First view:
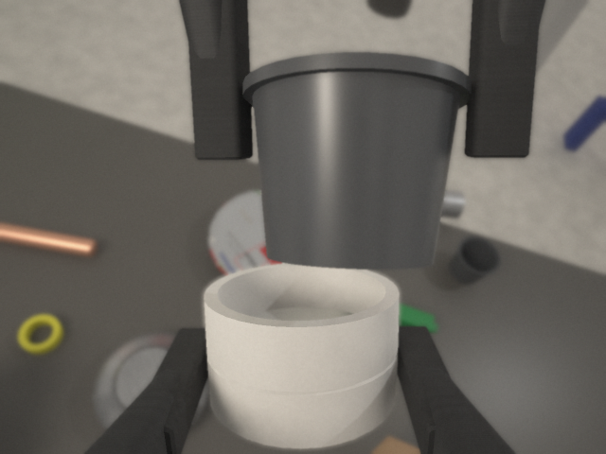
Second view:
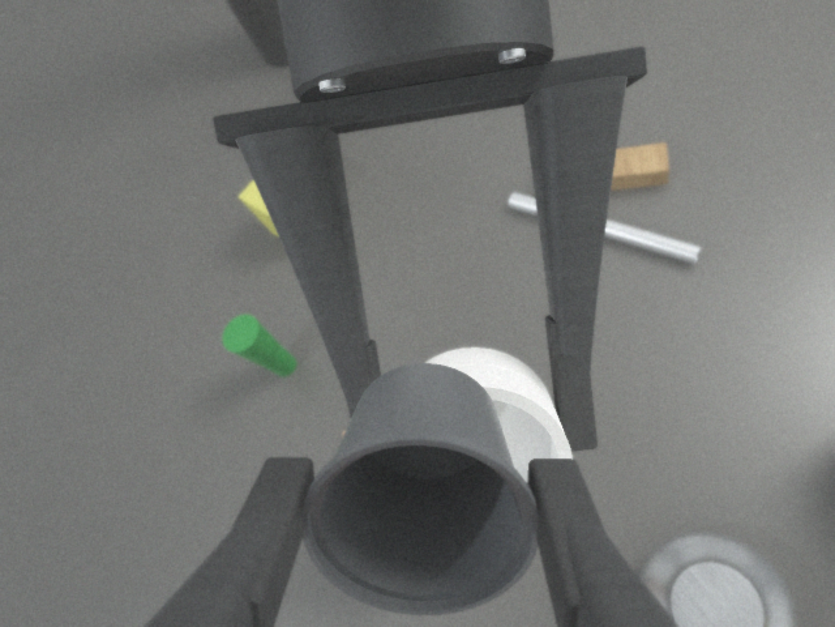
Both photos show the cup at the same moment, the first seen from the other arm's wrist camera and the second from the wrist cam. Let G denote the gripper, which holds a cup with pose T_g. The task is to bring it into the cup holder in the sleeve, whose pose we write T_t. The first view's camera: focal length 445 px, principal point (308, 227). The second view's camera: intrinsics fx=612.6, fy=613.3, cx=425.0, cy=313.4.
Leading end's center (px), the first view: (348, 258)
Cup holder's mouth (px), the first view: (301, 288)
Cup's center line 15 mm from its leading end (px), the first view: (351, 168)
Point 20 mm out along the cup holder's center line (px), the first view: (300, 195)
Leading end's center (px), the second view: (426, 424)
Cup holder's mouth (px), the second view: (478, 473)
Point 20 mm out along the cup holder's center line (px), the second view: (485, 531)
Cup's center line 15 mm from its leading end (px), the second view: (423, 477)
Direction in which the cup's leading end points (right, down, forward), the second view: [0.03, -0.45, 0.89]
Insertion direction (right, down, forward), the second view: [0.02, -0.30, 0.95]
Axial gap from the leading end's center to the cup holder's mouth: 11.7 mm
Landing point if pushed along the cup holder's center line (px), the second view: (427, 397)
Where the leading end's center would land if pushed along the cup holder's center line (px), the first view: (348, 324)
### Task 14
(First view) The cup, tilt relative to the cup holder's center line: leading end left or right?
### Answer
Left
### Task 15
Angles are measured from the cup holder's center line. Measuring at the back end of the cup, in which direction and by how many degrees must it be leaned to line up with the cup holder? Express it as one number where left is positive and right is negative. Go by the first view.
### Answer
+2°
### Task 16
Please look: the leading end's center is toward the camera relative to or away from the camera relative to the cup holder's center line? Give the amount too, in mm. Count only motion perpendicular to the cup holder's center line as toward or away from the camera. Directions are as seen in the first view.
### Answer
Toward, 19.4 mm
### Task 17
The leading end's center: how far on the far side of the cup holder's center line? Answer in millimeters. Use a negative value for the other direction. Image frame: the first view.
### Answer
-19.4
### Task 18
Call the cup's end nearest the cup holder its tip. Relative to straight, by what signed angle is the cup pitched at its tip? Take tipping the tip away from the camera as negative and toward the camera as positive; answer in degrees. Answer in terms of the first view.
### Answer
+9°
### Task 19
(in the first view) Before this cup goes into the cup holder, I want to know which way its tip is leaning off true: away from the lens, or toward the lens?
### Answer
Toward the lens
